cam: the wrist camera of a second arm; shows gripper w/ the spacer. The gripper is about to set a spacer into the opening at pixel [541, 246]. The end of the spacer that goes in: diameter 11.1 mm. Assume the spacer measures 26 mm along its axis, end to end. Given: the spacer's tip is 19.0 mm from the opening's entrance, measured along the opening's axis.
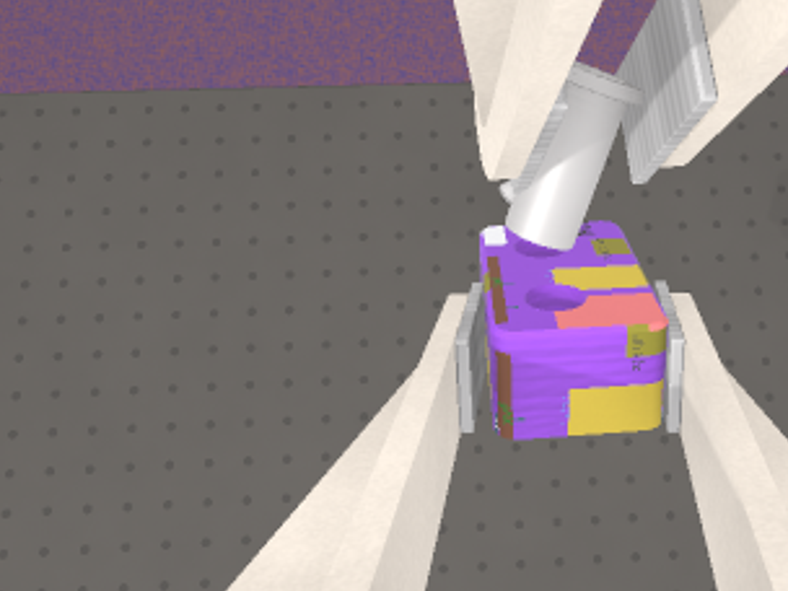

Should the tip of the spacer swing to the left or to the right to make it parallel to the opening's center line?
Right

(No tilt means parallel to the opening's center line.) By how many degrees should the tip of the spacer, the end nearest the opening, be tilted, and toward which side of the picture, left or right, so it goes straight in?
20° to the right

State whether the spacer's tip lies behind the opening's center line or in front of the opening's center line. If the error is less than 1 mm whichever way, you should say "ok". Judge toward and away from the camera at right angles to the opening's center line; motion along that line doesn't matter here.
In front

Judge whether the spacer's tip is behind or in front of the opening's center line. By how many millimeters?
In front, 41 mm
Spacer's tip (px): (539, 234)
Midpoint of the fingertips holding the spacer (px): (571, 133)
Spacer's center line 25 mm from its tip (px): (596, 77)
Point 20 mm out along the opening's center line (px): (540, 152)
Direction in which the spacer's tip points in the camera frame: [-0.34, 0.88, 0.32]
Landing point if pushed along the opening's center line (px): (540, 342)
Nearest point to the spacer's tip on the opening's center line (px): (540, 157)
